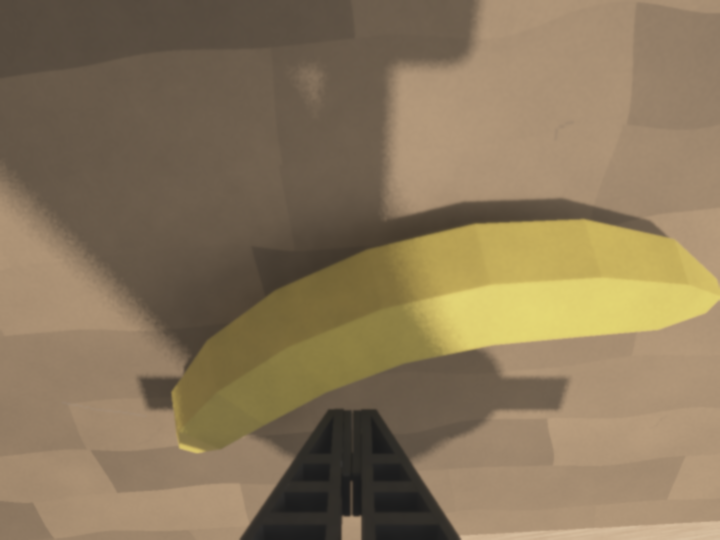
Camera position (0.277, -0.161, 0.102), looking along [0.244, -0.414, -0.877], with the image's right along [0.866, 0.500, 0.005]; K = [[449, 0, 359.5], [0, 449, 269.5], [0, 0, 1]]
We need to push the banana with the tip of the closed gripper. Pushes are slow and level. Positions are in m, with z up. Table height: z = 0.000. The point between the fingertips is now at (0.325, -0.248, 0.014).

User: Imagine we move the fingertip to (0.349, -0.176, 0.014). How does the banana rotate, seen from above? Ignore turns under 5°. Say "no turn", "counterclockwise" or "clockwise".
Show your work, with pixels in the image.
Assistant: The push goes from (352, 430) to (599, 274).
In the image, it goes mostly right.
The center of mass is at (398, 324). Projected to the push's height, it's at (399, 328).
The push's line passes below the center of mass.
Pushing right, below the center of mass, turns it counterclockwise.
Answer: counterclockwise
